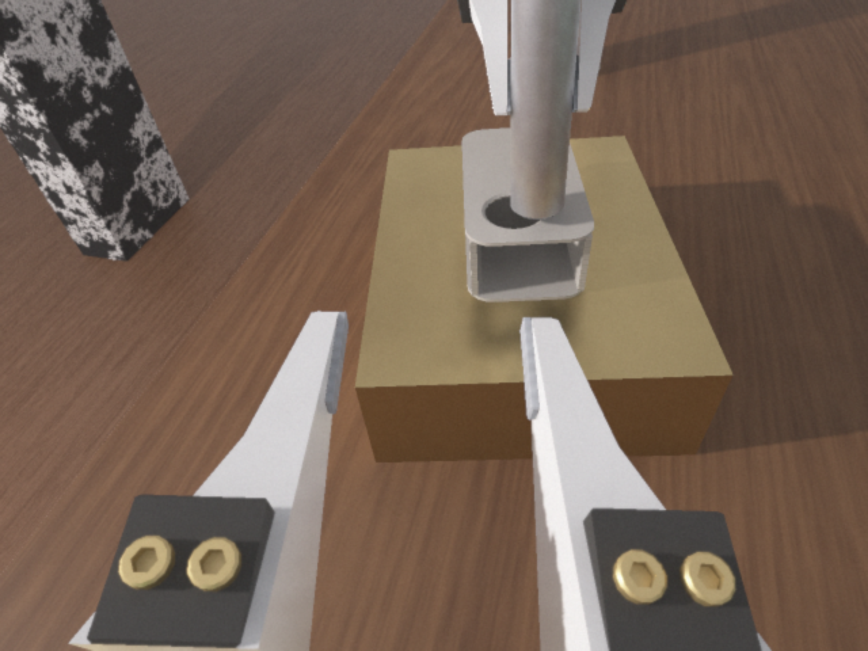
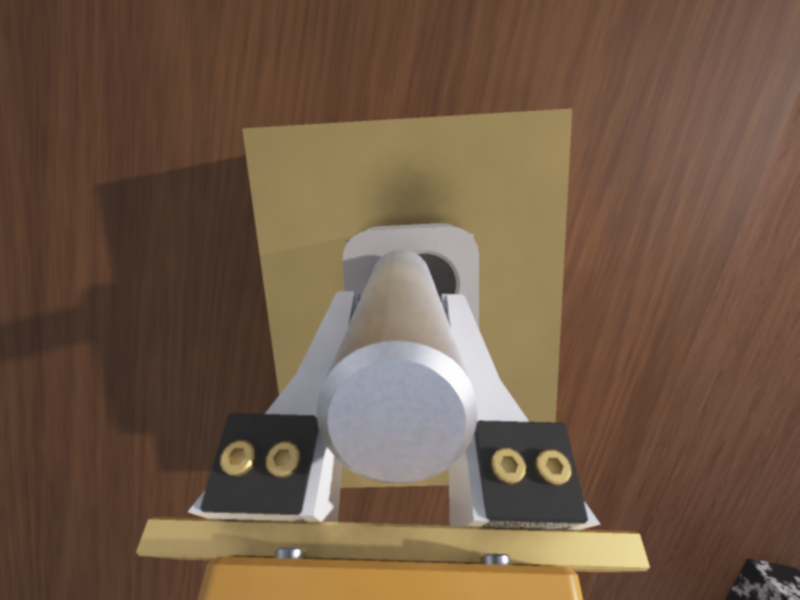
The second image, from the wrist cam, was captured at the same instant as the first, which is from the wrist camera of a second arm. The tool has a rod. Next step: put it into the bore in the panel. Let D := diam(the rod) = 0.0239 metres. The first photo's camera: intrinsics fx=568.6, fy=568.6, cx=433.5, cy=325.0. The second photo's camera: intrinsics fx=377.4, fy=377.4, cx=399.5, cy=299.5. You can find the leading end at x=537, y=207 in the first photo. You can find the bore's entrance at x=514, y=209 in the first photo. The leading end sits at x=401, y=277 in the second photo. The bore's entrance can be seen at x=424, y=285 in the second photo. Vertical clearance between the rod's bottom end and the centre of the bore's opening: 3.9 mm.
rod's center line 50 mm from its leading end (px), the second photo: x=399, y=312
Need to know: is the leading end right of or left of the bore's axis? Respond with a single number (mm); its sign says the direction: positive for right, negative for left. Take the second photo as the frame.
-10
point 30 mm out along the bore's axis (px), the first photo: x=516, y=150
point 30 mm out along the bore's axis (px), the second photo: x=427, y=302
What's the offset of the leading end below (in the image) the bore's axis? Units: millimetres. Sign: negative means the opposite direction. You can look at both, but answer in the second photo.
-4
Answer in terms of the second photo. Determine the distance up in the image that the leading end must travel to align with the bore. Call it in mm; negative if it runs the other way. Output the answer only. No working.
-4
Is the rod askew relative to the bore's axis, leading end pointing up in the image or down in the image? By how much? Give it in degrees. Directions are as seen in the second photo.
up, 1°
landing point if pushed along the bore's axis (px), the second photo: x=401, y=276
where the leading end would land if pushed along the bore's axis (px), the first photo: x=536, y=214
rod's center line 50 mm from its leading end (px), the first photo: x=541, y=96
